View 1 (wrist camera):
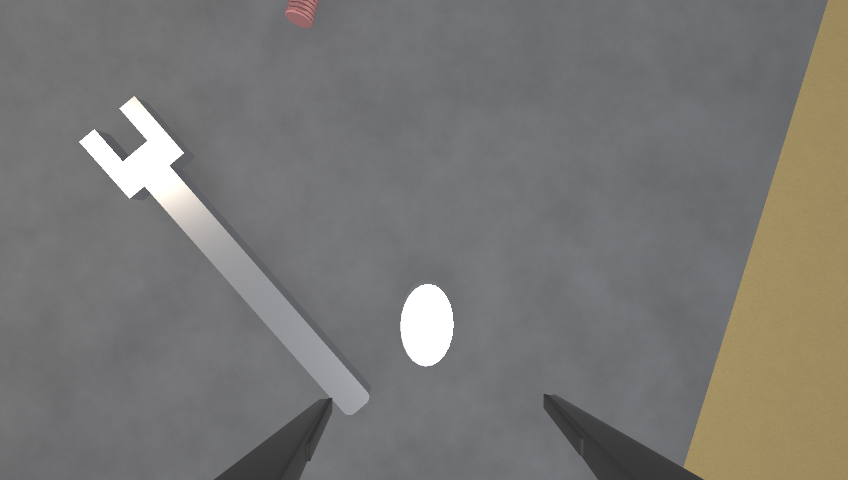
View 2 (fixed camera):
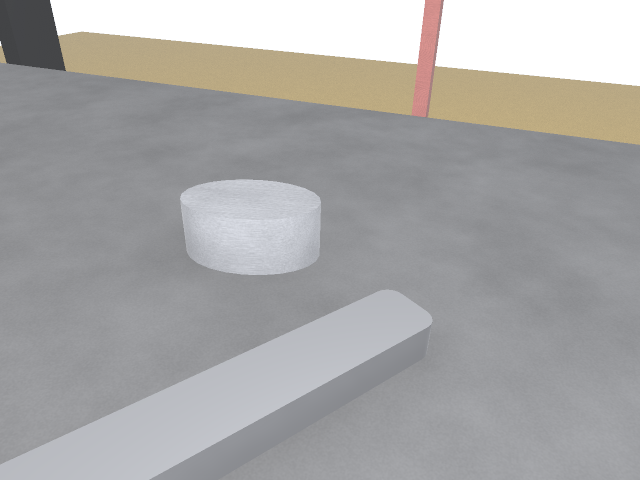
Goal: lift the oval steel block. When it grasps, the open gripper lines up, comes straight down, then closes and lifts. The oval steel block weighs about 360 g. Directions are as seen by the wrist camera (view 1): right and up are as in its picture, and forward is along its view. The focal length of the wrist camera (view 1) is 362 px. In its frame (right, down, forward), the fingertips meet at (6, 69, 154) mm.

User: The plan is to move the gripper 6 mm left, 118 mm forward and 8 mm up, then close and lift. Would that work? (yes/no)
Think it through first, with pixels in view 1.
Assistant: Open fingertips: (363, 322) and (483, 321)
Their height above the table: 14 mm
Way in: clear.
The fingers overlap it by 12 mm from their tips.
Width at the pads: 38 mm
Once gripped, the pads press on it head-on.
Weight: about 360 g
Center of mass: (426, 321), 1 mm horizontally from the middle of where it's gripped
The pads can hold that.
Answer: yes

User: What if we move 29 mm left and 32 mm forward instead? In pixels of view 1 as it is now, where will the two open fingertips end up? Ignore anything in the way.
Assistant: (292, 375) and (467, 372)

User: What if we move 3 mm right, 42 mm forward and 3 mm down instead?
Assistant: (358, 375) and (523, 372)

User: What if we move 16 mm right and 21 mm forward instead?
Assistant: (377, 384) and (561, 381)

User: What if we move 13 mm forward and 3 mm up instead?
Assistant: (339, 384) and (533, 381)

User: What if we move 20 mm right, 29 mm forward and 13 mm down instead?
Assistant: (387, 404) and (564, 401)

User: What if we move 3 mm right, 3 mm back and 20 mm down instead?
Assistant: (338, 456) and (552, 451)

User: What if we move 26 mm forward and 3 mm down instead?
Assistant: (345, 387) and (526, 384)
